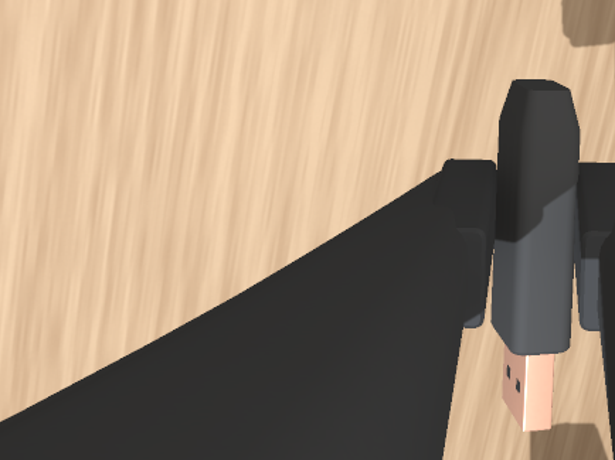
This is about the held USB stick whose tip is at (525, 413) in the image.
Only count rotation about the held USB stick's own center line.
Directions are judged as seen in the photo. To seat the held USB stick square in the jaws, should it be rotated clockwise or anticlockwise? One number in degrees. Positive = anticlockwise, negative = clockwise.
-17

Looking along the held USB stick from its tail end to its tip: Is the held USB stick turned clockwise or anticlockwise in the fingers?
anticlockwise

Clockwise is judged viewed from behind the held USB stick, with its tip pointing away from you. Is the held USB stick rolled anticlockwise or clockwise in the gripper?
anticlockwise
